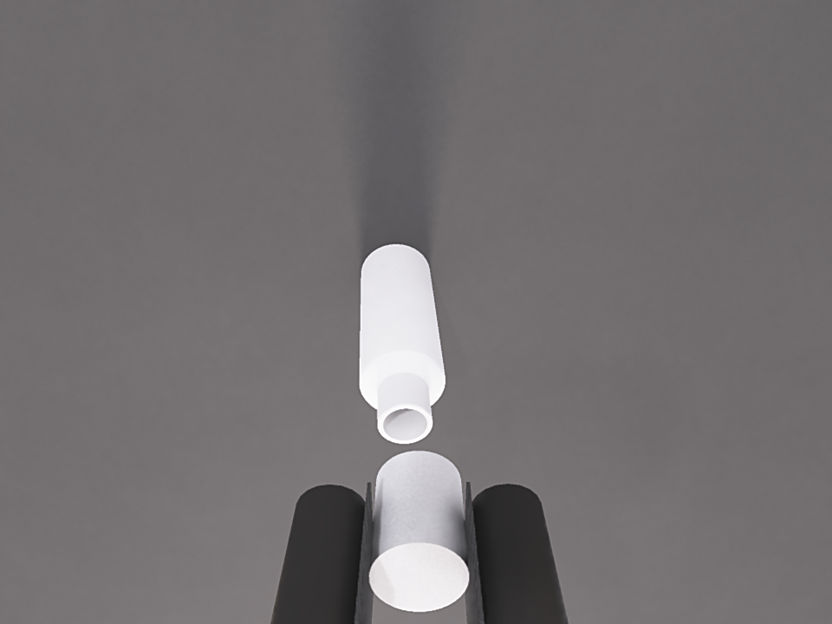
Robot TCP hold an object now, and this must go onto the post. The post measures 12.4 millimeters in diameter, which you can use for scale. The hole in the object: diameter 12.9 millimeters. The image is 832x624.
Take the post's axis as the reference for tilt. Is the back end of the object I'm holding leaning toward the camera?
Yes.

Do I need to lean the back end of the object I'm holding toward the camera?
No.

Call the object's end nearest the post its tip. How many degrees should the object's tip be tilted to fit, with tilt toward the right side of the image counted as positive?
-3°

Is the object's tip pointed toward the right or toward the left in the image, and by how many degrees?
Toward the right, 3°

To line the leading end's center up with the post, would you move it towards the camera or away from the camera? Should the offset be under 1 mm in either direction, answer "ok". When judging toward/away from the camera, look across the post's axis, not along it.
ok

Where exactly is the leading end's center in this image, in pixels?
(418, 482)

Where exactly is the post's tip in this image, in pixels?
(405, 424)

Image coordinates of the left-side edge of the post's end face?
(377, 426)

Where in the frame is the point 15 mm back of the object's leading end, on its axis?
(418, 539)

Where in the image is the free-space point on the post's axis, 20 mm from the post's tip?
(409, 495)

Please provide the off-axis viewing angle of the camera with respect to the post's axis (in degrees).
45

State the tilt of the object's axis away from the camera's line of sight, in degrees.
43

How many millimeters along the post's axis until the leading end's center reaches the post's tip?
16.4 mm

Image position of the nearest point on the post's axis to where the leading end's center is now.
(408, 481)

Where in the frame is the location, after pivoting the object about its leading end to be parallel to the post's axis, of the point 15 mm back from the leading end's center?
(423, 545)

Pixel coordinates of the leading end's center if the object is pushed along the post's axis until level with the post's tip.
(414, 426)

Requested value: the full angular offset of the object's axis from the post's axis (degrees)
7
